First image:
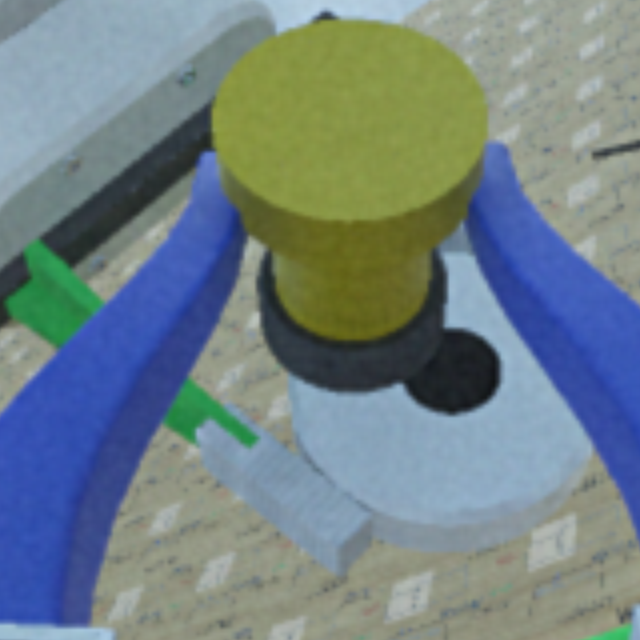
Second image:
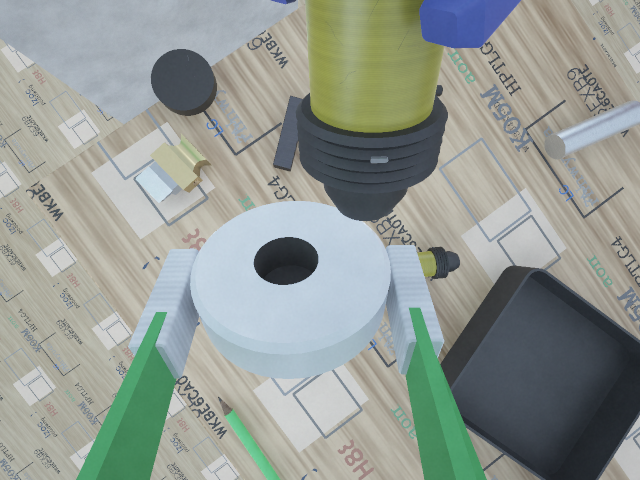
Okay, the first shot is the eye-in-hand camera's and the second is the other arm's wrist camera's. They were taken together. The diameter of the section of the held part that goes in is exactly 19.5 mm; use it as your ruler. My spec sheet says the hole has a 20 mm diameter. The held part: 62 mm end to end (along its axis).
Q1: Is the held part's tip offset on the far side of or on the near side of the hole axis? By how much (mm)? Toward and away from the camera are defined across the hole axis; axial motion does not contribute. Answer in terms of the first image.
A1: 13.5 mm to the near side
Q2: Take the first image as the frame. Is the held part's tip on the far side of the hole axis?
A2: No
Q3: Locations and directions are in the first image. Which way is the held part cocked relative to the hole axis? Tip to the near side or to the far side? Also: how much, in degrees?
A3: 1° to the near side
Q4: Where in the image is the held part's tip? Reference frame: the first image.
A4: [353, 359]
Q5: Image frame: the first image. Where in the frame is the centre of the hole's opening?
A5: [451, 370]
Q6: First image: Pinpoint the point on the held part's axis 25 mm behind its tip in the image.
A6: [352, 275]
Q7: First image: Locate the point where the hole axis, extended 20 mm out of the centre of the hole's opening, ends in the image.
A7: [455, 315]
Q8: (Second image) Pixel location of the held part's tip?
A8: [364, 202]
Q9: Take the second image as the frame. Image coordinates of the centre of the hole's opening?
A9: [286, 259]
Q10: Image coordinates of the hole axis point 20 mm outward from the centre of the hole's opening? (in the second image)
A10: [280, 209]
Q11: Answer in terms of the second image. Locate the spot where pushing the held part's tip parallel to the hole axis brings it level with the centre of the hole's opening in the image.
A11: [357, 272]
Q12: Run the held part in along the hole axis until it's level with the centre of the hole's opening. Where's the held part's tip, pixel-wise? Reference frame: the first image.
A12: [356, 429]
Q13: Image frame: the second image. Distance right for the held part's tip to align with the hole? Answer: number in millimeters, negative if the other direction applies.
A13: -21.4
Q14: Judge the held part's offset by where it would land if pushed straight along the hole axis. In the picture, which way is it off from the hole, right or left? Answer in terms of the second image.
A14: right
